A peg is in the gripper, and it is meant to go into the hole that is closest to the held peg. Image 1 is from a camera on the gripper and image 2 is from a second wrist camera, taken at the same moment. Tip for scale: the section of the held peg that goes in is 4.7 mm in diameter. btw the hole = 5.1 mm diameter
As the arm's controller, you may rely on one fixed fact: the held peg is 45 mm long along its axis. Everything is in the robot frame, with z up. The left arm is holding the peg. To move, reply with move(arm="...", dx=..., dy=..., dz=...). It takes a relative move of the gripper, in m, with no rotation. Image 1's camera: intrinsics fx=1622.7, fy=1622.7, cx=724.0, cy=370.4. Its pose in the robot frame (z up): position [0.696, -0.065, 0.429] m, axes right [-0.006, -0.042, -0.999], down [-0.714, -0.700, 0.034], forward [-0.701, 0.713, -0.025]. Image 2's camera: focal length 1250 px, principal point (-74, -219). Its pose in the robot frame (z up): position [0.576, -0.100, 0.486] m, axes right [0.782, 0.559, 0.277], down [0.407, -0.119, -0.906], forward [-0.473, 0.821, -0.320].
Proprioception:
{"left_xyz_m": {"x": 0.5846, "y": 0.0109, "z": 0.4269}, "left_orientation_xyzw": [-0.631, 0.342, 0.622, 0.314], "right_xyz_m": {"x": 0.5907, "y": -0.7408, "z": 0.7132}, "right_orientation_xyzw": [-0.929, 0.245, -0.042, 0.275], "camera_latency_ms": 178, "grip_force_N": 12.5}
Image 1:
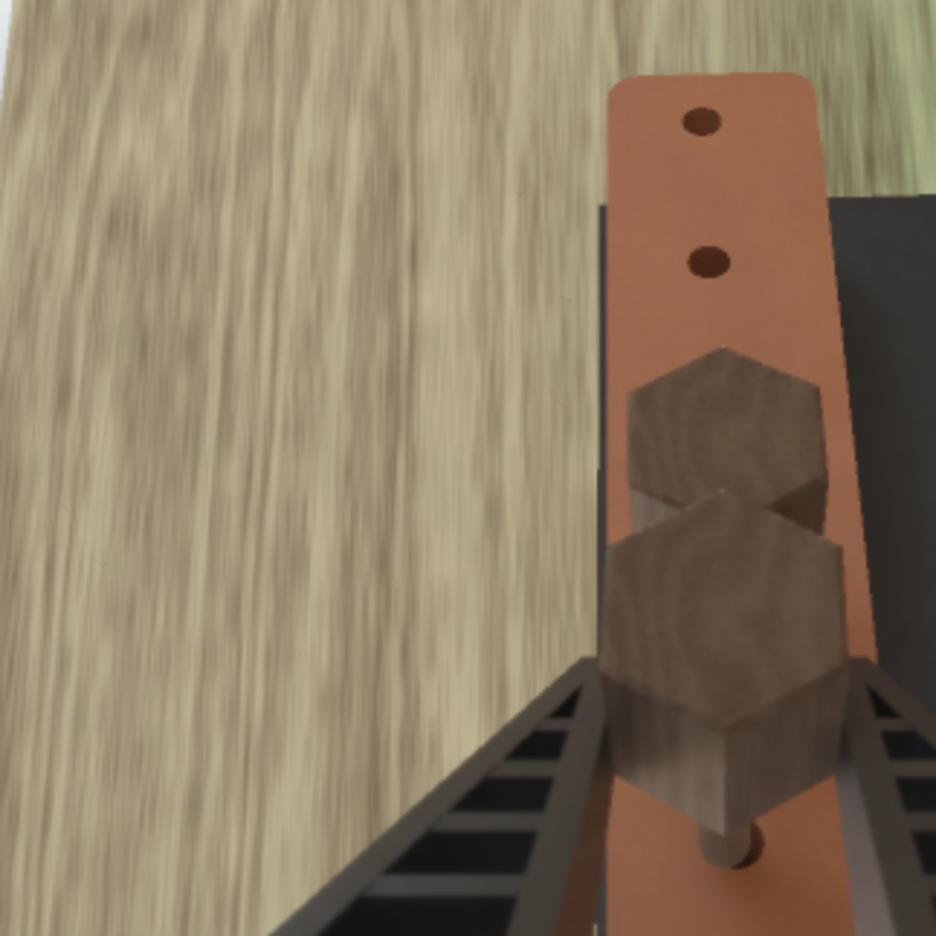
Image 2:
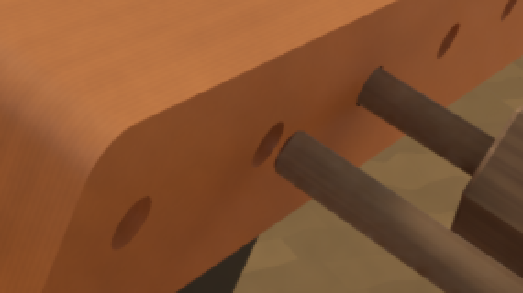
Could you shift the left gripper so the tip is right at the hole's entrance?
move(arm="left", dx=-0.0019, dy=0.0012, dz=-0.0012)
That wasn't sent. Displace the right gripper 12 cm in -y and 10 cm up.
move(arm="right", dx=0.0000, dy=-0.1200, dz=0.1000)
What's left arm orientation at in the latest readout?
[-0.631, 0.342, 0.622, 0.314]
